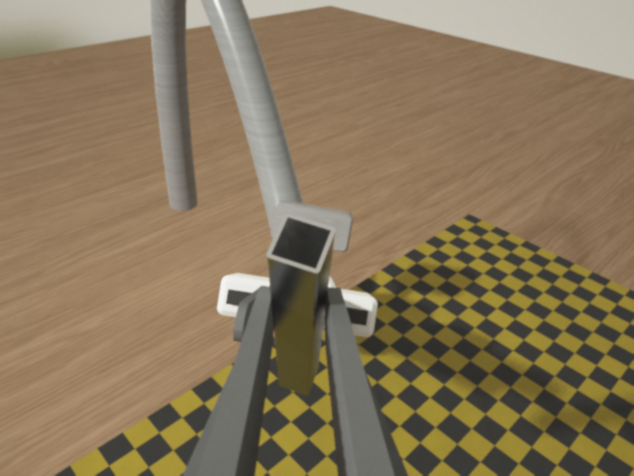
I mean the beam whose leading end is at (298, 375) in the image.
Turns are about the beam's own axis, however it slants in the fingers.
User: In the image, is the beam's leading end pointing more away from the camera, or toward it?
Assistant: Away

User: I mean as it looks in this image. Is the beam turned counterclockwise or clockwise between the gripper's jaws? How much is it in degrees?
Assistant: Clockwise, 19 deg
